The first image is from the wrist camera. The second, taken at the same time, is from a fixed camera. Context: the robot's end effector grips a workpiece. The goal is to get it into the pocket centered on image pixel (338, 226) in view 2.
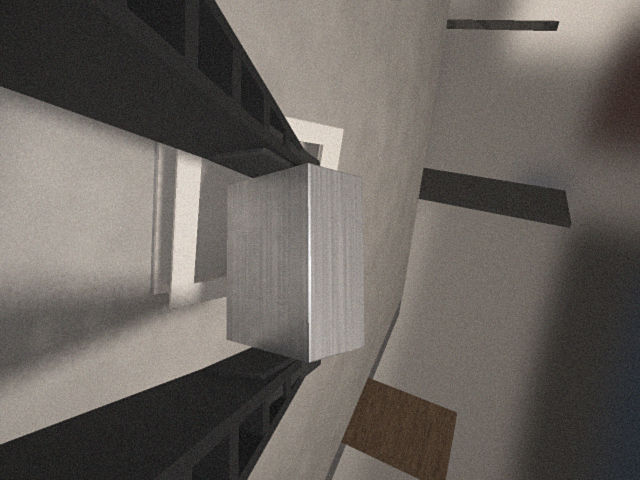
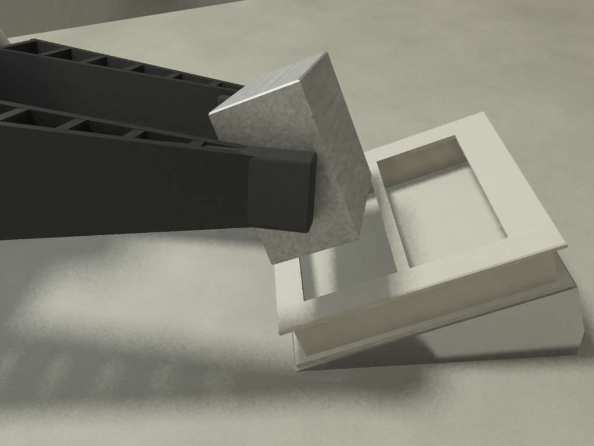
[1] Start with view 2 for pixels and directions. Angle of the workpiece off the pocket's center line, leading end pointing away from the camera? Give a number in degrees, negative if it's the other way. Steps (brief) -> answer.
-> If it were straight, the workpiece would be seen about 54° from end-on
It's seen about 73° from end-on
Its back end leans 73 - 54 = 19° away from the camera, so its leading end points toward the camera
Final answer: -19

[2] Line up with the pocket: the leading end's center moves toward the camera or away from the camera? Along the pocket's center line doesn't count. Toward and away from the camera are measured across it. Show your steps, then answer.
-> View 2: leading end at [327, 216], pocket at [338, 226]
View 1: leading end at [254, 261], pocket at [232, 208]
Let g be the gap along the axis, d the offset away from view 2's camera, and s the offset to the right in view 2
s ≈ -1.8 mm
In view 2 it looks 3.9 mm out along the axis: 0.8 g + 0.6 d = 3.9
In view 1 it looks 15.1 mm across the axis (down is positive): -0.89 d - 0.45 s = 15.1
Solving: g = 16.9 mm, d = -16.1 mm
Final answer: Away

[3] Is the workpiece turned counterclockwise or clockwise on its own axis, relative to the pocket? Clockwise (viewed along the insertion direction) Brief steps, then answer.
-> Across its leading end, its midline runs from [291, 227] to [365, 204]
Matched to the pocket, that would run from [290, 229] to [365, 203]
So it's rolled about 7° clockwise
Final answer: Clockwise
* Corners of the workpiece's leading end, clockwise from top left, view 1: [228, 187], [278, 195], [278, 328], [226, 338]
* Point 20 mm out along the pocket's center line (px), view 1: [264, 221]
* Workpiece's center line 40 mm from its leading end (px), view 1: [335, 261]
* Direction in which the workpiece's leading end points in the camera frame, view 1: [-0.71, 0.05, 0.70]
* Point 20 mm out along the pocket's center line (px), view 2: [318, 177]
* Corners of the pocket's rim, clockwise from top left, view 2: [291, 190], [366, 164], [397, 272], [303, 301]
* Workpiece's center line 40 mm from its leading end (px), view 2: [276, 82]
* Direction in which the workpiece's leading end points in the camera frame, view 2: [0.36, 0.89, 0.28]
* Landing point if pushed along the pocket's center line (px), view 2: [345, 258]
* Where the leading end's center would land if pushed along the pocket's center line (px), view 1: [229, 248]

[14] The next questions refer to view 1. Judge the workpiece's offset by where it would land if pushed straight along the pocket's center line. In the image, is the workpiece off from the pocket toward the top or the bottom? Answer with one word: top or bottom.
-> bottom

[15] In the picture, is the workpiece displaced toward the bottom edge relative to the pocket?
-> Yes
